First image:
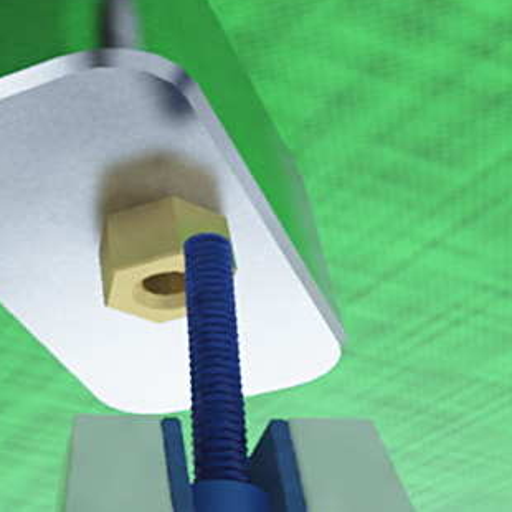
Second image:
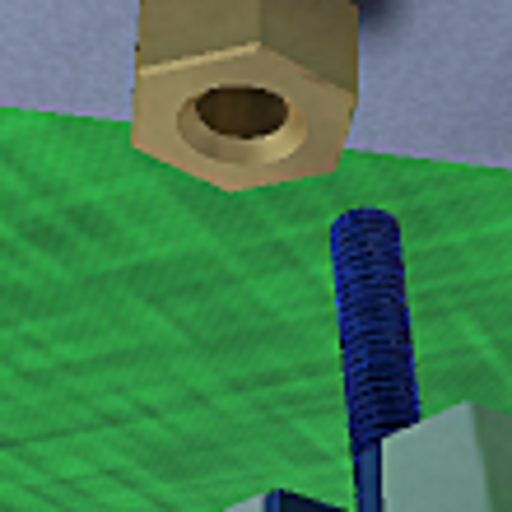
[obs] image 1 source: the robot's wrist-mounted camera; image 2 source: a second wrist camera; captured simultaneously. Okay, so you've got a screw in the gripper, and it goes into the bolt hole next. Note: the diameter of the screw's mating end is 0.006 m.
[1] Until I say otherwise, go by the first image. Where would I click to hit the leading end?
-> (207, 245)
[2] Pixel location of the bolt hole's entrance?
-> (169, 291)
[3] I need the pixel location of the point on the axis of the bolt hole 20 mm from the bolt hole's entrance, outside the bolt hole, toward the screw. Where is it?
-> (192, 435)
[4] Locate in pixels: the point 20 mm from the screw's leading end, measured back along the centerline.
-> (216, 396)
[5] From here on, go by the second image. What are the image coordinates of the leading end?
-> (364, 227)
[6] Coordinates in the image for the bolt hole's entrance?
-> (242, 126)
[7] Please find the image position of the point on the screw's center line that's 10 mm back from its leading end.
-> (375, 329)
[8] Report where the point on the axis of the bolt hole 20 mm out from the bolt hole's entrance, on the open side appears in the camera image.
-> (235, 359)
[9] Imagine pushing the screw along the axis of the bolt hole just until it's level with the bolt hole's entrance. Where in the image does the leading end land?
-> (364, 206)
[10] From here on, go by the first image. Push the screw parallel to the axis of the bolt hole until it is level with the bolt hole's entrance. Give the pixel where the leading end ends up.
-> (204, 231)
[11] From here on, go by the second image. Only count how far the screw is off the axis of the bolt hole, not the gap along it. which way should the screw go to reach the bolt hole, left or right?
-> left
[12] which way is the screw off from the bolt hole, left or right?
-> right
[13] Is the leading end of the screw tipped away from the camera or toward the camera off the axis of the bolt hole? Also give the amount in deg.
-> away, 4°
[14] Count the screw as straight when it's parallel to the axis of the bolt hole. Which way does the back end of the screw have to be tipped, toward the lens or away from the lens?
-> Away from the lens
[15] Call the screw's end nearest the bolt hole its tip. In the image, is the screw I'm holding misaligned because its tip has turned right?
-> No
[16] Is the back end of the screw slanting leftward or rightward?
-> It slants rightward.
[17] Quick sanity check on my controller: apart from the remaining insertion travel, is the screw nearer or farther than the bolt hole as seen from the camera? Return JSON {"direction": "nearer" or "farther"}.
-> {"direction": "farther"}
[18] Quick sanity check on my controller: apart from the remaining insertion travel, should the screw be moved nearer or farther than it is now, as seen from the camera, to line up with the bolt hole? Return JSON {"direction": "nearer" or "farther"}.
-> {"direction": "nearer"}
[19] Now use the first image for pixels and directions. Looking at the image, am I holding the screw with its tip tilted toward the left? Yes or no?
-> No
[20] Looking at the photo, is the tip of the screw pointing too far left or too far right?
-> It's pointing too far right.
